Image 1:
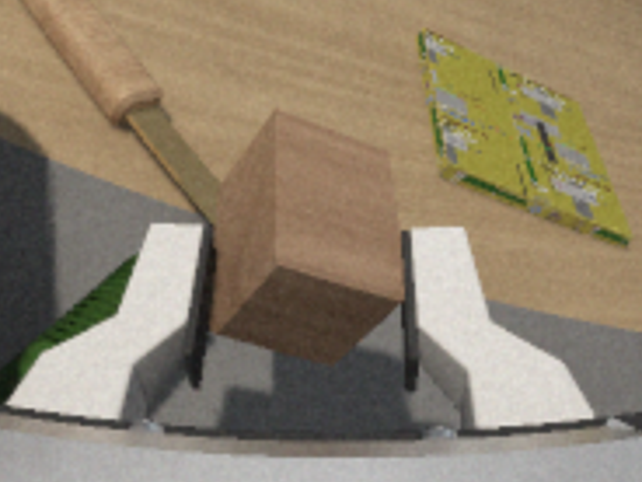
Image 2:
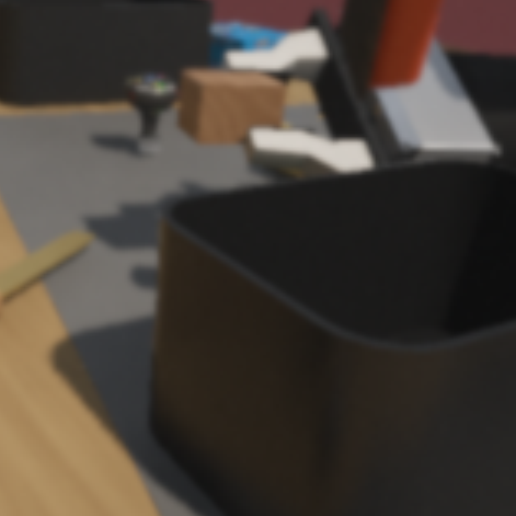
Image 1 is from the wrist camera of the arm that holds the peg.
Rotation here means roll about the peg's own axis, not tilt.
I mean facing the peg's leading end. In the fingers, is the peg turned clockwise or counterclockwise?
Counterclockwise
